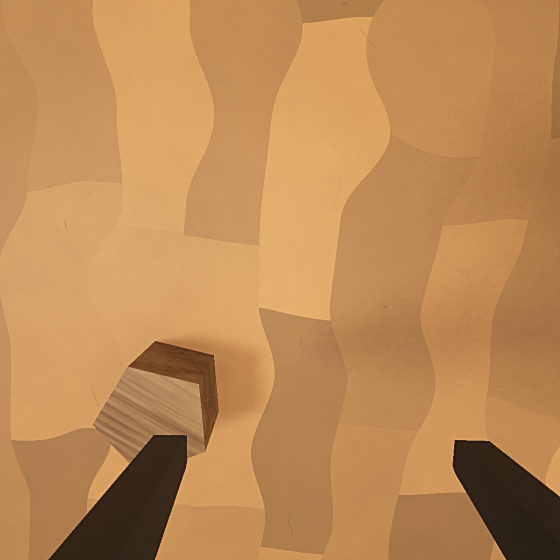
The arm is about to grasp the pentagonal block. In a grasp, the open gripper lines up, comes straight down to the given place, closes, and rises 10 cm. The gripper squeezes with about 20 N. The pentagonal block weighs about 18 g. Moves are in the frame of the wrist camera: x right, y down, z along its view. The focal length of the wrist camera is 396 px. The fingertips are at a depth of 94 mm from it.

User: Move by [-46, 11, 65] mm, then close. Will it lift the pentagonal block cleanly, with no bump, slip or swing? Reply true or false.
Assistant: true

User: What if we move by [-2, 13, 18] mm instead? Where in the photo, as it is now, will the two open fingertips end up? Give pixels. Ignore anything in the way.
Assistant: [193, 467] and [417, 471]

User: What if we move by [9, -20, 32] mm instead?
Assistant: [239, 343] and [437, 347]
